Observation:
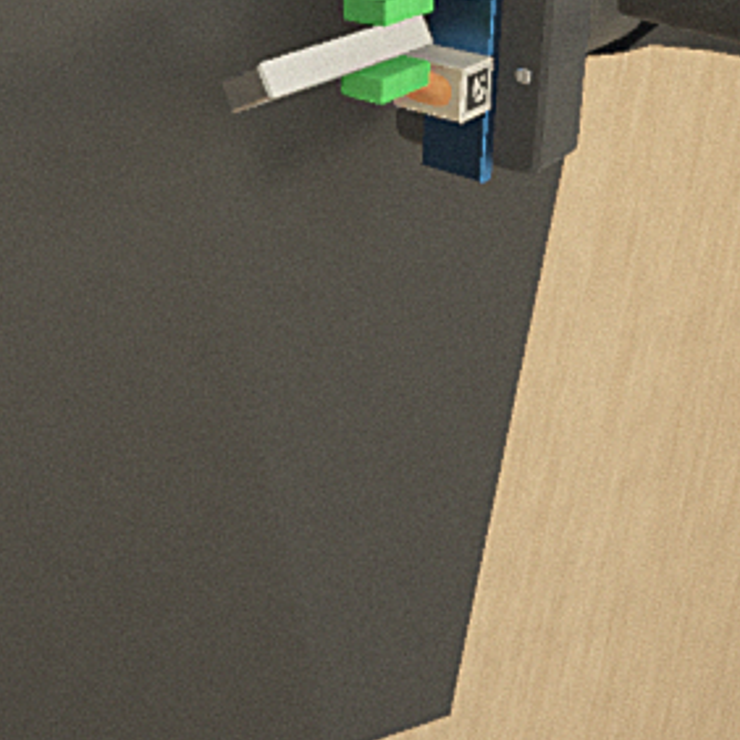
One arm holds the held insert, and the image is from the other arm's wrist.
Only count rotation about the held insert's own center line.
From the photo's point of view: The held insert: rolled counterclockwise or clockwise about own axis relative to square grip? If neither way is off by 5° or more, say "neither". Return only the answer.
Counterclockwise

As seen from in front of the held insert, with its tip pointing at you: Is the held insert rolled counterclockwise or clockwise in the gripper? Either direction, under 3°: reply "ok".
Counterclockwise

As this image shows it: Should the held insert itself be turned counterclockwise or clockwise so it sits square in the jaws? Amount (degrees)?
Clockwise, 29°
